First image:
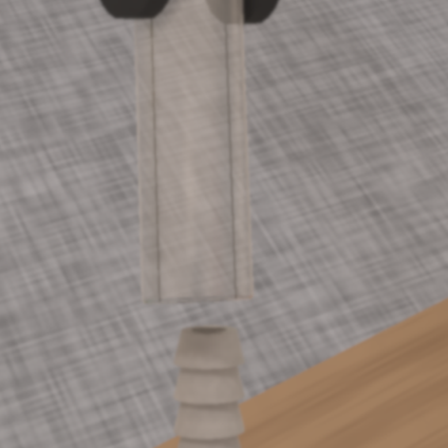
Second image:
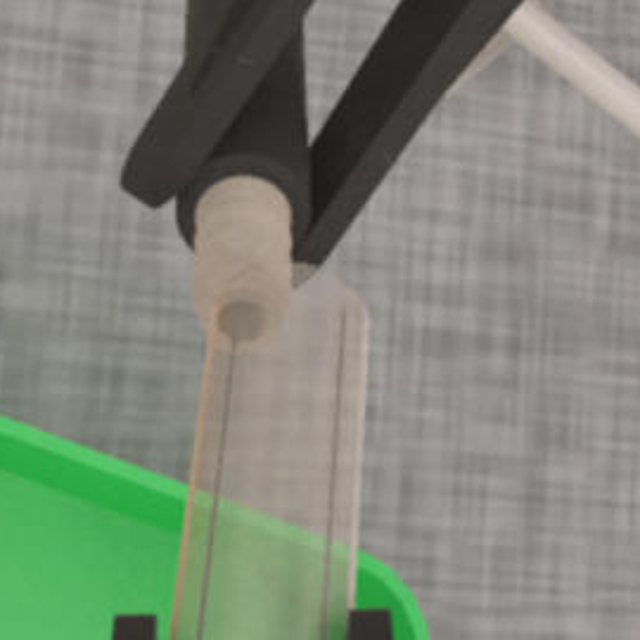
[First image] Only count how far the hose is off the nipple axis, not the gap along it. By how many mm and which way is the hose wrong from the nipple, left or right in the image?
1.0 mm left
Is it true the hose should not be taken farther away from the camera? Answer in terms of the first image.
No
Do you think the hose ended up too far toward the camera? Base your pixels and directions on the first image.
Yes
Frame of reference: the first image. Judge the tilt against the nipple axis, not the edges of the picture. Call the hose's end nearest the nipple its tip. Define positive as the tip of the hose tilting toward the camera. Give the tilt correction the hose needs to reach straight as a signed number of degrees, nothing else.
-10
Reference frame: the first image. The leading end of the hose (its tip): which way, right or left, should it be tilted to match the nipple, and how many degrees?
Left, 2°
